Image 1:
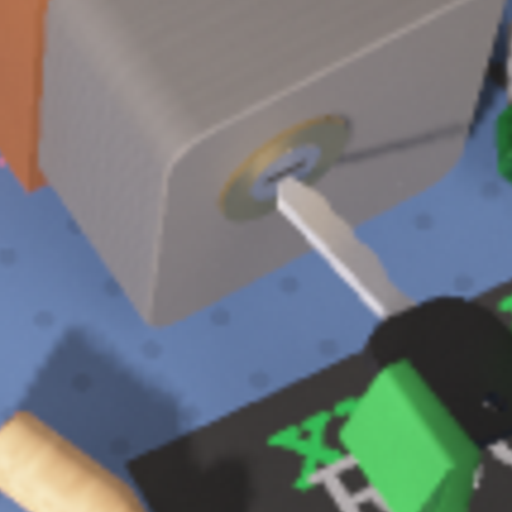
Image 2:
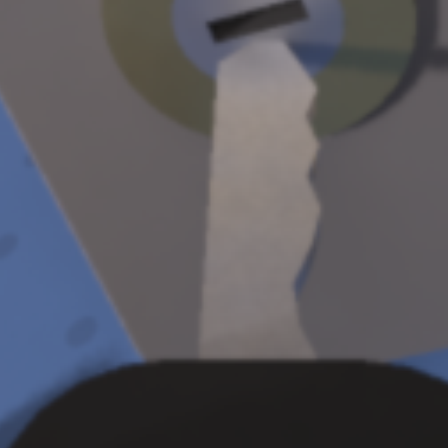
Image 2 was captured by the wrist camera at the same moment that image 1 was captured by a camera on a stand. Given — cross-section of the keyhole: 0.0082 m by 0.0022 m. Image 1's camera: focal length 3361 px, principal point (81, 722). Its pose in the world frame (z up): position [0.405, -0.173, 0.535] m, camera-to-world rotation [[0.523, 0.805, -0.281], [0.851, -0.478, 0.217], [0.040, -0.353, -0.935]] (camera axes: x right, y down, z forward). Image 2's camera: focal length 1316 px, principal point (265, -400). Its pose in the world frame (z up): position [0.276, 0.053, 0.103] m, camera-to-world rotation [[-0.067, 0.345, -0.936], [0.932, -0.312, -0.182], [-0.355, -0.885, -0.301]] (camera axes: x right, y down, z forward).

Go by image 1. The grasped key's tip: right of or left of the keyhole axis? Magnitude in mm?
left, 1.2 mm
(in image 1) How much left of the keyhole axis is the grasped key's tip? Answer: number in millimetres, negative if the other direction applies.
+1.2
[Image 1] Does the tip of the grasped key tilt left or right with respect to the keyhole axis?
left
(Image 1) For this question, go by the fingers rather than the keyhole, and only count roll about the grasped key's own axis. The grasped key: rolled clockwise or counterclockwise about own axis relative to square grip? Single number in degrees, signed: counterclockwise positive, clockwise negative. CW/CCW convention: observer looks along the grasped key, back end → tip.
0
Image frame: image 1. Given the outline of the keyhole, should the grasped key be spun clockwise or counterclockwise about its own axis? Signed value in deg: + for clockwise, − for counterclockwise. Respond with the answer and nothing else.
-21
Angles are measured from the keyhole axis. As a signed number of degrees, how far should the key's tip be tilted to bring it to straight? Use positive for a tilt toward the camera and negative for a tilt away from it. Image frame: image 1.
+2°
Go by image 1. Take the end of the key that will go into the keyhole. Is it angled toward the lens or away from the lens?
Away from the lens
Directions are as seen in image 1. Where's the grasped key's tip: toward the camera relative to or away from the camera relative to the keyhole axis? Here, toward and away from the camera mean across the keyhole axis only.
away
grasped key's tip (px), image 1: (284, 182)
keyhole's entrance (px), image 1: (285, 172)
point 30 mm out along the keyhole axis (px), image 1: (383, 309)
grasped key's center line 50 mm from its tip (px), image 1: (474, 388)
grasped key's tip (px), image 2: (268, 51)
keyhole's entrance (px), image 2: (257, 20)
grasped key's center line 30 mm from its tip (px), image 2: (267, 348)
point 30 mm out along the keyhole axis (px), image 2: (220, 349)
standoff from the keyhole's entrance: 0.3 mm
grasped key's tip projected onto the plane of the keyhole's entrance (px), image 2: (268, 48)
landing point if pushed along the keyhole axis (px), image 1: (283, 181)
